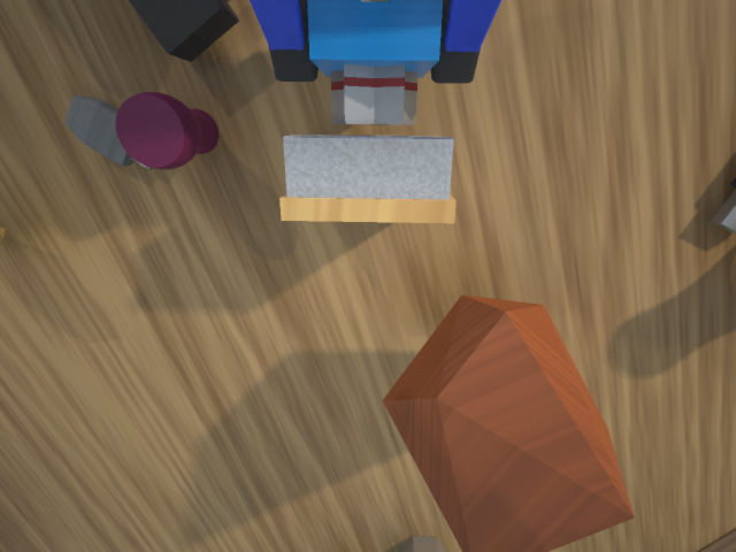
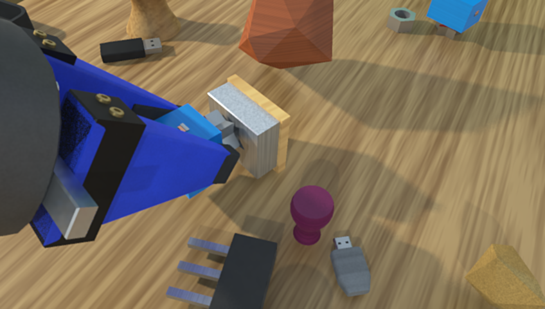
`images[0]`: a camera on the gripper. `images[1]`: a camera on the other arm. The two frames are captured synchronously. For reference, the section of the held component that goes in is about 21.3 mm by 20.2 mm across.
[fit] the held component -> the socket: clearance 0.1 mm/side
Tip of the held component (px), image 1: (373, 124)
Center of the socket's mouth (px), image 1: (375, 135)
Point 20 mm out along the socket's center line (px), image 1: (375, 48)
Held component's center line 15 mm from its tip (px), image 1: (374, 55)
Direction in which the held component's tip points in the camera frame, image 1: [-0.01, 0.93, 0.36]
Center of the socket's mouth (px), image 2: (231, 133)
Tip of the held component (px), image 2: (226, 129)
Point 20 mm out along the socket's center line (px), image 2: (199, 152)
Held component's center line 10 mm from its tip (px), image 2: (210, 138)
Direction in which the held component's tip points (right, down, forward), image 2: [0.74, -0.48, 0.47]
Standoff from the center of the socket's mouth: 2.7 mm
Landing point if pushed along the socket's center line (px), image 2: (230, 126)
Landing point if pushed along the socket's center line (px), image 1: (373, 136)
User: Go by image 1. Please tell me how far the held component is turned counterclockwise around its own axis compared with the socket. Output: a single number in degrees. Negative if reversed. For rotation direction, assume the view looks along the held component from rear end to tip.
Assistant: 2.0
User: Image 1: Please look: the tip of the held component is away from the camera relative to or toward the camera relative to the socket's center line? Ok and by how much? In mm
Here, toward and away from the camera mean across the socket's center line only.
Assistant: 5.1 mm toward
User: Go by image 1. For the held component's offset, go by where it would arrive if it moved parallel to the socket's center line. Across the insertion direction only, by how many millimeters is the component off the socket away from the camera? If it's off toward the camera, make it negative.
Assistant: -5.1 mm
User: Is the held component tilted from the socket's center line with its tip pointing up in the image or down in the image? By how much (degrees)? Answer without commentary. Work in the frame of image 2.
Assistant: 0.5° down
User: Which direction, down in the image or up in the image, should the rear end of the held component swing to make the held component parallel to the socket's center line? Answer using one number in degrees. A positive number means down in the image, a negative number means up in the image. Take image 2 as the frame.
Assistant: 0.5
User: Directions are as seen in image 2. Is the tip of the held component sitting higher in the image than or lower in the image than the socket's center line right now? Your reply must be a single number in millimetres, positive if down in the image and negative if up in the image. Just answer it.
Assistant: -3.0
